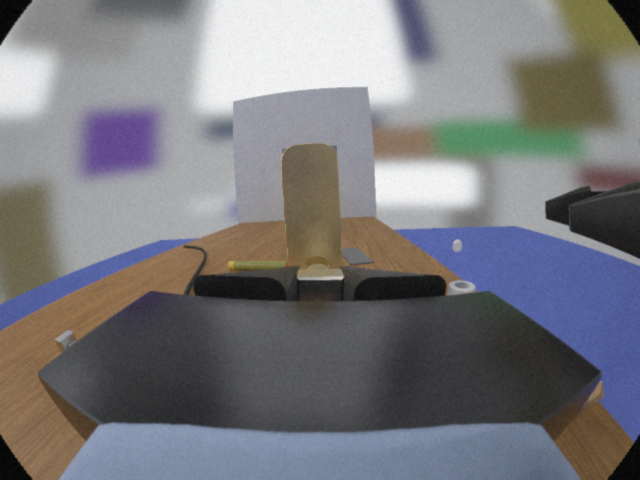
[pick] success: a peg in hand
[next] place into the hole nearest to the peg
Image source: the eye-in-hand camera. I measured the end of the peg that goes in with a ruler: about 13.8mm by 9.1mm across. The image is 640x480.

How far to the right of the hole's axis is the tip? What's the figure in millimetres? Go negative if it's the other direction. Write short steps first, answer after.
Tip at [317, 271], hole at [317, 264]
Gap along the axis ≈ 10.6 mm
Pushed straight in, it lands at [318, 265]
Its miss has a component of 1.0 px to the right
Scale that way ≈ 1.61 px/mm
Offset = 1.0 / 1.61 = 0.6 mm
=> 0.6
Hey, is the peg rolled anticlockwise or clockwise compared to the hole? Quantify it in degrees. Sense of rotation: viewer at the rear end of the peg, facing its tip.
Clockwise, 3°
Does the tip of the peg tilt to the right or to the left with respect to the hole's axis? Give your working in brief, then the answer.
Tip at [317, 271]
30 mm back along its center line: [319, 290]
If it were straight, that would be at [317, 292]
The difference has a component of 2.4 px to the right
At about 2.2 px/mm, that's 2.4 / 2.2 = 1.1 mm
Its rear end leans asin(1.1 / 30) = 2° that way, so its tip points to the left
=> Left
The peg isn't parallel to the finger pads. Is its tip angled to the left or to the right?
Left
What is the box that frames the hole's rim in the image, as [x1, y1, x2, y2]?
[304, 256, 329, 272]
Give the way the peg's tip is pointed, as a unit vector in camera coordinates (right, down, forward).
[-0.04, -0.17, 0.99]
